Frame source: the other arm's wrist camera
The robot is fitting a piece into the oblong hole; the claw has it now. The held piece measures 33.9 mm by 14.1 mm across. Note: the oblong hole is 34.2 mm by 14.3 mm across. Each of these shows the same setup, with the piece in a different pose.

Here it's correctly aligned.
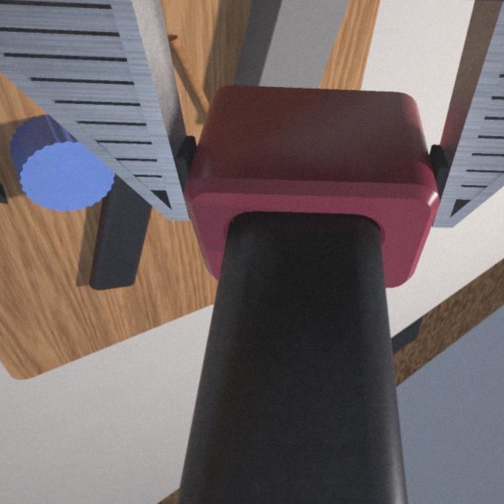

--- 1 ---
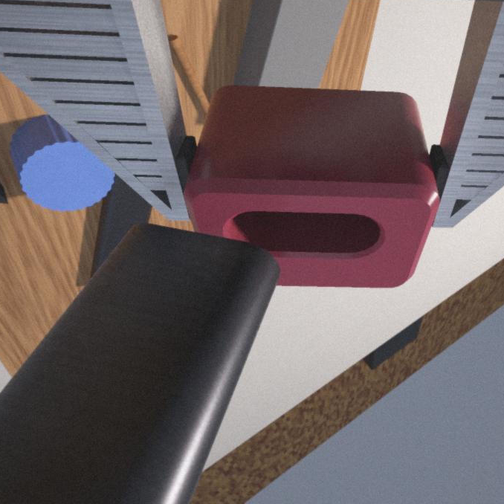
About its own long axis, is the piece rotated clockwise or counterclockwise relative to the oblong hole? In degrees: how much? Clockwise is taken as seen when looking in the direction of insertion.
counterclockwise, 2.0 deg
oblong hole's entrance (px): (304, 236)
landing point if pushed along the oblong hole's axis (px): (208, 233)
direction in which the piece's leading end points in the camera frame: [0.22, -0.70, 0.68]

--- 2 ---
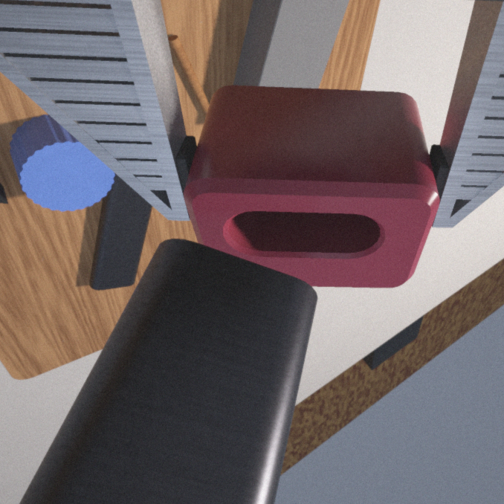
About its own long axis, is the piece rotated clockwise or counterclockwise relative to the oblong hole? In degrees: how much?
clockwise, 18.2 deg
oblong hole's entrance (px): (304, 236)
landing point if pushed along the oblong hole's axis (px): (245, 235)
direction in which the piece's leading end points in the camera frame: [0.16, -0.76, 0.63]

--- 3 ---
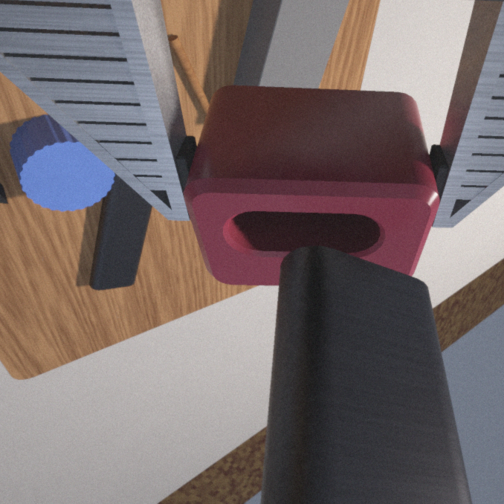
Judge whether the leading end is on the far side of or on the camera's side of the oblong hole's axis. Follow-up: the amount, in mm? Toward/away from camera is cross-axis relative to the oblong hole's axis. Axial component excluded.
far side, 1 mm
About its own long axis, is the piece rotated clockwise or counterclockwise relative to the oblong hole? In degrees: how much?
clockwise, 26.3 deg
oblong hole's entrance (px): (304, 236)
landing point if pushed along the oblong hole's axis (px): (355, 240)
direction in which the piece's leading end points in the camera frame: [-0.01, -0.74, 0.67]

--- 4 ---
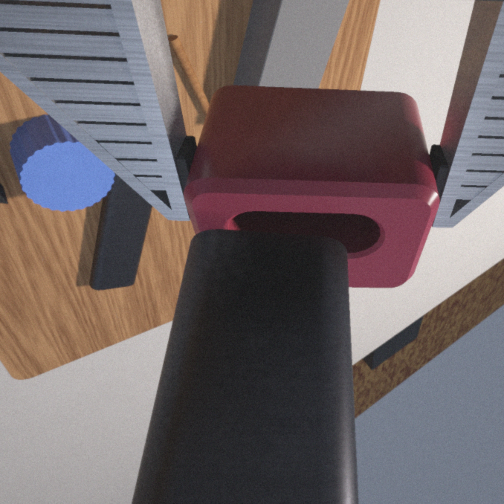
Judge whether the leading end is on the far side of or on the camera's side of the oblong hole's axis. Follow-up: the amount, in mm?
far side, 1 mm
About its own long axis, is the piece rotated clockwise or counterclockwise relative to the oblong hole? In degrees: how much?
clockwise, 4.8 deg
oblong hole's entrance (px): (304, 236)
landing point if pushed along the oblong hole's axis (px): (271, 237)
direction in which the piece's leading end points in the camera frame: [-0.01, -0.81, 0.59]

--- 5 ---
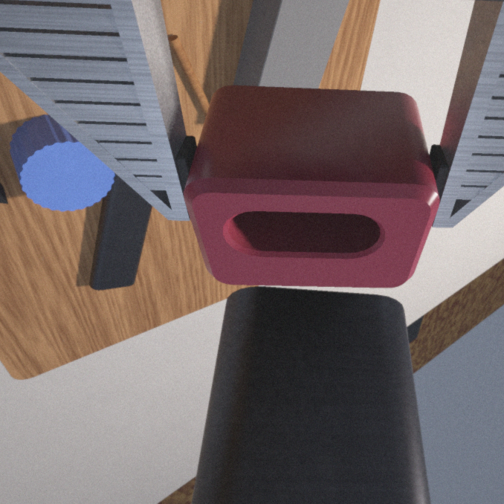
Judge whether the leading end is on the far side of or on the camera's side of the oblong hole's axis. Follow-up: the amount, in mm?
camera's side, 2 mm
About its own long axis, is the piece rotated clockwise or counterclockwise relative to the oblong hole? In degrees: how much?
clockwise, 5.5 deg
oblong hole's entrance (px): (304, 236)
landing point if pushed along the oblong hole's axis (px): (317, 230)
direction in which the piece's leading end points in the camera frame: [-0.01, -0.77, 0.64]
